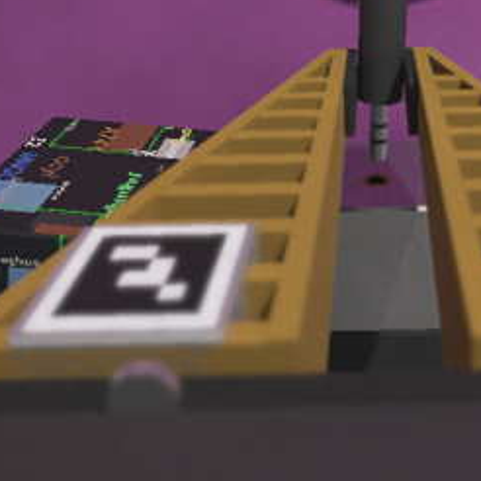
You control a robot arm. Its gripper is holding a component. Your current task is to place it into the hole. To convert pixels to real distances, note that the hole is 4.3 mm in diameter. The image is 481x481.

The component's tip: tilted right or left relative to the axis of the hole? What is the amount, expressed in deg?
Left, 3.2°
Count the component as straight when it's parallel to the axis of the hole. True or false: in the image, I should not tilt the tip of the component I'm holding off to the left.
True
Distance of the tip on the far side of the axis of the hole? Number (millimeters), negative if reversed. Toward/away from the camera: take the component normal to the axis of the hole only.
-3.9
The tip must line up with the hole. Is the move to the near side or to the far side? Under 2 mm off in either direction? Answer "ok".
Far side
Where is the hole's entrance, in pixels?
[376, 180]
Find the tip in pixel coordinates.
[377, 159]
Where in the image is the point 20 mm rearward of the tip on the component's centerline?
[380, 69]
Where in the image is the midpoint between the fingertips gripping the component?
[380, 71]
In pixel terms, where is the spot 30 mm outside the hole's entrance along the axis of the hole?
[374, 49]
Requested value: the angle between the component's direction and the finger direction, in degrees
89.7°
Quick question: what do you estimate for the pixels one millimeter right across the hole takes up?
4.6
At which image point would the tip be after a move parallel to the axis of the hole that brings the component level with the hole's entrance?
[377, 189]
